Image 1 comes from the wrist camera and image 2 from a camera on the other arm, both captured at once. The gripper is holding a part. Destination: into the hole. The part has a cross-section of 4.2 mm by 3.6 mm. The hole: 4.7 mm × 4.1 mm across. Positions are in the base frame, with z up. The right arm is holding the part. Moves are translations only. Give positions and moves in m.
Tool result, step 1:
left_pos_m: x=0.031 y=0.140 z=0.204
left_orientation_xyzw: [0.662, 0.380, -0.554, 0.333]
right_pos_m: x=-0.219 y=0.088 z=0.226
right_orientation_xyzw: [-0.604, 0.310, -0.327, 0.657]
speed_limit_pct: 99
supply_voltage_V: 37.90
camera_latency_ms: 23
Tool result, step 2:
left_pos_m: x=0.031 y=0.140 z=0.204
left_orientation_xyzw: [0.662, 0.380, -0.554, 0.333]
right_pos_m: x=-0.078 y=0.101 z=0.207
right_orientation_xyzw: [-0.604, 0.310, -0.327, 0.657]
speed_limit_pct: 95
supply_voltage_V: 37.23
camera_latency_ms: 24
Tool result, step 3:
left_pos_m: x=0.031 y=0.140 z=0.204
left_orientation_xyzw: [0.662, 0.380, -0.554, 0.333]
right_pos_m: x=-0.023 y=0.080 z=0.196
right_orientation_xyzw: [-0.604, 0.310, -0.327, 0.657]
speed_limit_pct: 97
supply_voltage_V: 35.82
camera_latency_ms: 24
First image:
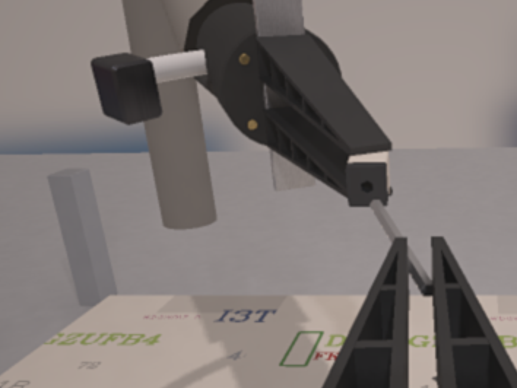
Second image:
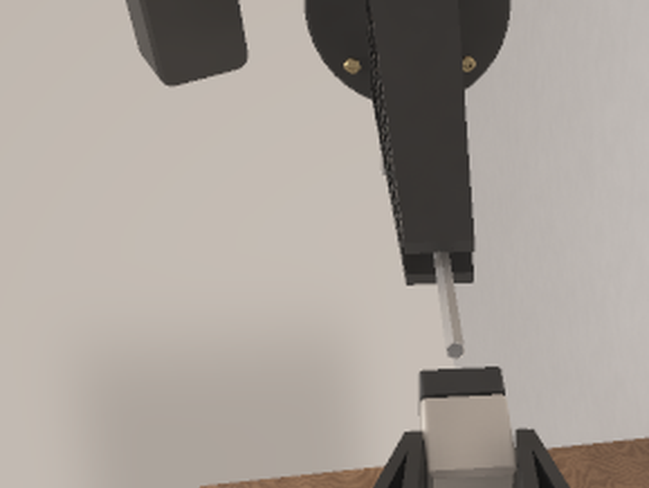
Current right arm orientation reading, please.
[-0.604, 0.310, -0.327, 0.657]
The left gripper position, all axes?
x=0.031 y=0.140 z=0.204
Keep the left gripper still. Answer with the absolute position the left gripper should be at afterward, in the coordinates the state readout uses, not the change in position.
x=0.031 y=0.140 z=0.204
